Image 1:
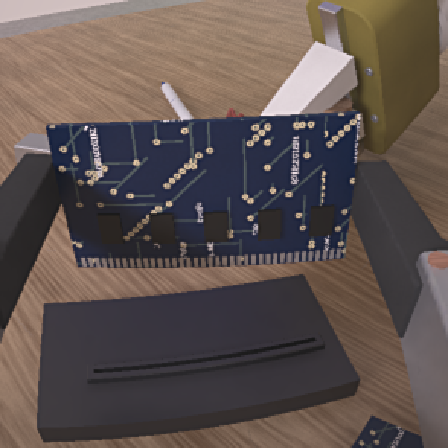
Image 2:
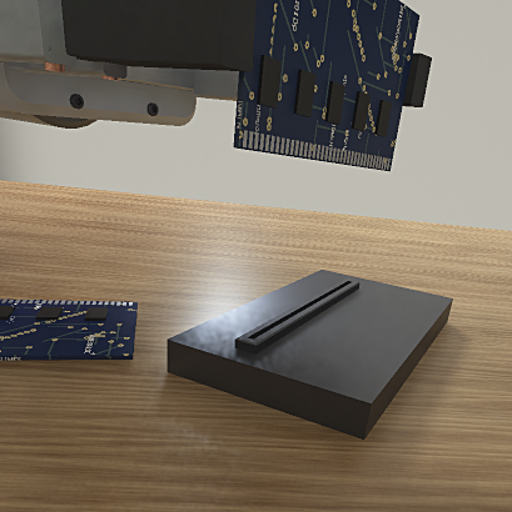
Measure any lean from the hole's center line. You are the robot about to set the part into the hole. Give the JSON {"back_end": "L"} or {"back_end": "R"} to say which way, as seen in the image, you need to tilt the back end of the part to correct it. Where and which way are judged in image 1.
{"back_end": "R"}
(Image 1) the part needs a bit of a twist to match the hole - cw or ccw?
ccw
